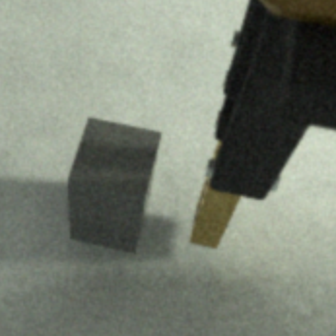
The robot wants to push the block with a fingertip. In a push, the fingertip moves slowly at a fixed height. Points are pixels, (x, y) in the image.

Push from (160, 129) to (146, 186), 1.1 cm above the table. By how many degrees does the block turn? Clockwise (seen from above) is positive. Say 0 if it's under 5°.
23
